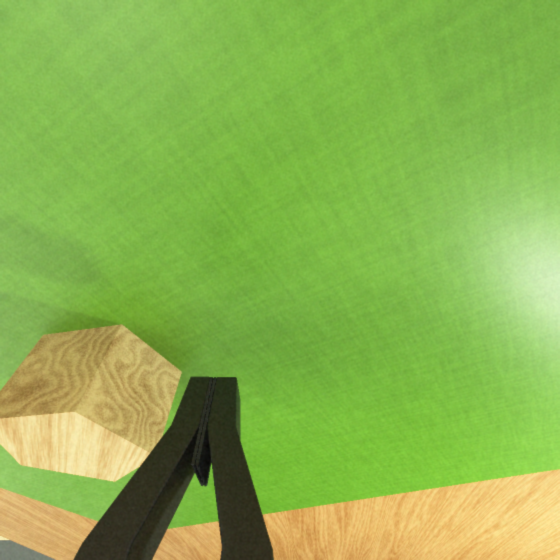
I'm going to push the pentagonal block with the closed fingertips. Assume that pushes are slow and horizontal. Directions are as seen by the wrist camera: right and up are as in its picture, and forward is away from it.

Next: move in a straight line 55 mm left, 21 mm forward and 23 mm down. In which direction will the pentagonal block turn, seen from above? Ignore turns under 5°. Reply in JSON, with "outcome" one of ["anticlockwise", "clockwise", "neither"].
{"outcome": "neither"}

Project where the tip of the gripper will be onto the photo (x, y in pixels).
[97, 426]

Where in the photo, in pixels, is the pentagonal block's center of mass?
[94, 403]
